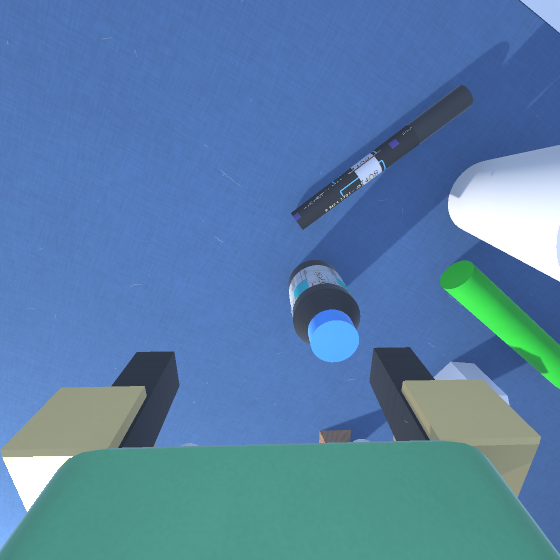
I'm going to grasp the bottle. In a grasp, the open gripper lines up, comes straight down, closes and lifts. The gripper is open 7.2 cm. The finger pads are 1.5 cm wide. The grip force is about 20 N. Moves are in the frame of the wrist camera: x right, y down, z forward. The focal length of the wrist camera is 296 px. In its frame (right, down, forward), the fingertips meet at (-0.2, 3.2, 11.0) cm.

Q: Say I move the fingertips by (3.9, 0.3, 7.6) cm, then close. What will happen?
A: It's held firmly, and lifts cleanly.

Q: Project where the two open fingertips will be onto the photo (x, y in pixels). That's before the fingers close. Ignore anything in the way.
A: (281, 336) and (395, 334)
